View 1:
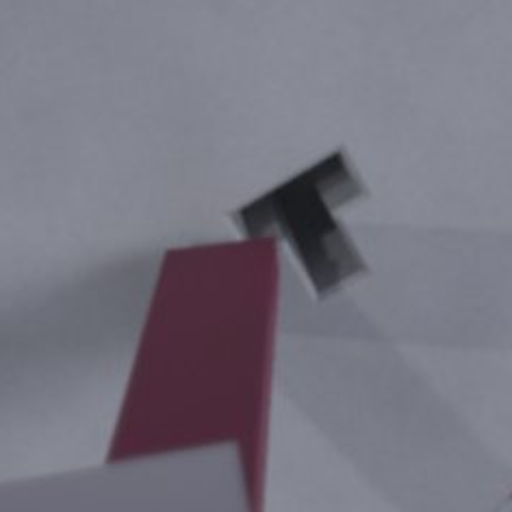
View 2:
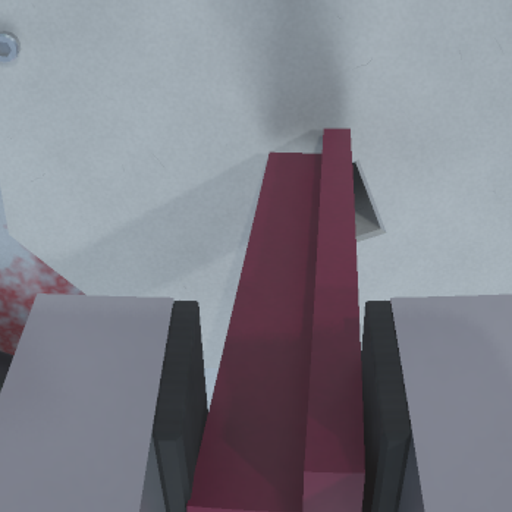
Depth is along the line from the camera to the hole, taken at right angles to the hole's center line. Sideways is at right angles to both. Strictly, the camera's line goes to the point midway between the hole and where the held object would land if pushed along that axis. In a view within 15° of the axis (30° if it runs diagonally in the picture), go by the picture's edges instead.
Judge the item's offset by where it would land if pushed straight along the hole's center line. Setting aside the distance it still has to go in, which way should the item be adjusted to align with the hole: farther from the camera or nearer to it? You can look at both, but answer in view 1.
Nearer
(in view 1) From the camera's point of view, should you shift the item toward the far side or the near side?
The near side
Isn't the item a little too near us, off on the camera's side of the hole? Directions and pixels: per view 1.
No
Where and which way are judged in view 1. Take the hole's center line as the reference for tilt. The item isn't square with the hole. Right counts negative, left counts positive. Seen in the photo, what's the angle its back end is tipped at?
10.2°
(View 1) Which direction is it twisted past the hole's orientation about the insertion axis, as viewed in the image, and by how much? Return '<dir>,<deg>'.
clockwise,20.8
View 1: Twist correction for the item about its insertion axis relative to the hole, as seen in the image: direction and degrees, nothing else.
counterclockwise 20.8°
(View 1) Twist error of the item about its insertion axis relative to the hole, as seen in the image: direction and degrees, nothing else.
clockwise 20.8°
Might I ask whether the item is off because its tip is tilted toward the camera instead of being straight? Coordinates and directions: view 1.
Yes
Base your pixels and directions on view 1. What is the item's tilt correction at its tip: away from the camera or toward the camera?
The tip needs 2.0° away from the camera.
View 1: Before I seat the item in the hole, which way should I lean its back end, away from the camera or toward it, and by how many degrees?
Toward the camera, by 2.0 degrees.
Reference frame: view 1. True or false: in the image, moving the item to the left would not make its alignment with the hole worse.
False
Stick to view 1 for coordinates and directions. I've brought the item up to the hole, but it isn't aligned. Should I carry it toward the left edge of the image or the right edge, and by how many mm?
The right edge, 13.0 mm
